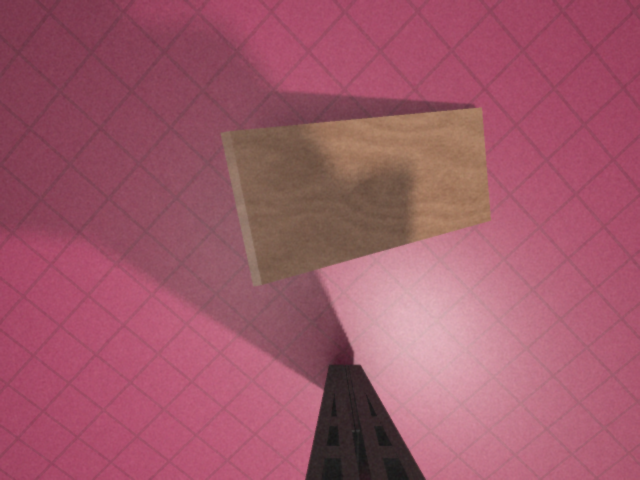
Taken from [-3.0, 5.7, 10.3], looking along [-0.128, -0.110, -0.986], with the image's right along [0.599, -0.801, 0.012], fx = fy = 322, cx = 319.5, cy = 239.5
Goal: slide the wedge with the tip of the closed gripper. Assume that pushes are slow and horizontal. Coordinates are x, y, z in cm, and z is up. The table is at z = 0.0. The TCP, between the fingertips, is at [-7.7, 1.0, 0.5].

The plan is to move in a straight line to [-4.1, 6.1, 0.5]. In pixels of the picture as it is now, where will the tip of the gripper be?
[285, 206]

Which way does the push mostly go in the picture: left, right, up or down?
up

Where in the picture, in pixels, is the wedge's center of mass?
[343, 191]

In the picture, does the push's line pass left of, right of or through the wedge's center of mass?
Left of it

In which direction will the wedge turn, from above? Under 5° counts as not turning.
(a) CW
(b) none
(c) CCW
a
